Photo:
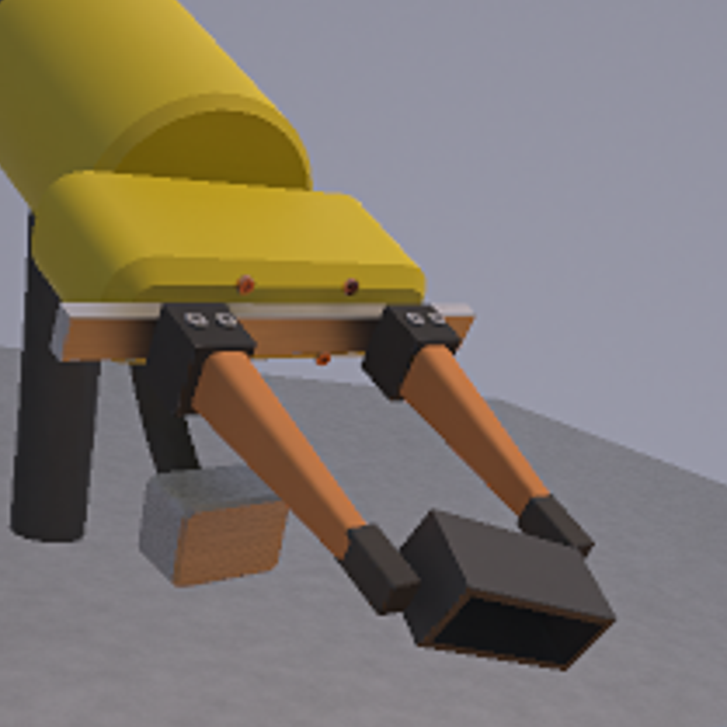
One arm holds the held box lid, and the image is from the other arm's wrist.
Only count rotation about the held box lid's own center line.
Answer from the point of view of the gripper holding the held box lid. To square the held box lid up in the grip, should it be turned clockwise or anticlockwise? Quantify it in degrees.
clockwise, 12 deg
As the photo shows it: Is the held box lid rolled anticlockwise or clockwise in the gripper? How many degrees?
clockwise, 12 deg
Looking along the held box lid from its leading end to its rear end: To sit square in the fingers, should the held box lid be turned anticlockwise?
yes
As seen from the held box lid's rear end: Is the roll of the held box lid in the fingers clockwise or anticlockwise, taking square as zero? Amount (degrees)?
anticlockwise, 12 deg
